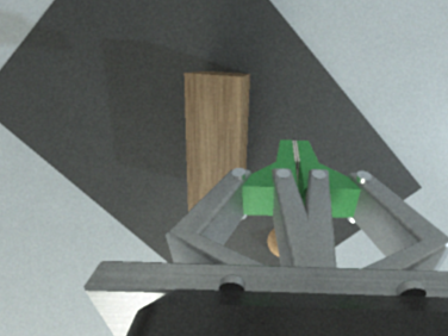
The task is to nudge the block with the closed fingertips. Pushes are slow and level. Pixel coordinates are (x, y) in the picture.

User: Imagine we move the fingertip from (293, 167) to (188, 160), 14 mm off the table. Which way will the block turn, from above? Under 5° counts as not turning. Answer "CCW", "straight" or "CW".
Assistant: CW
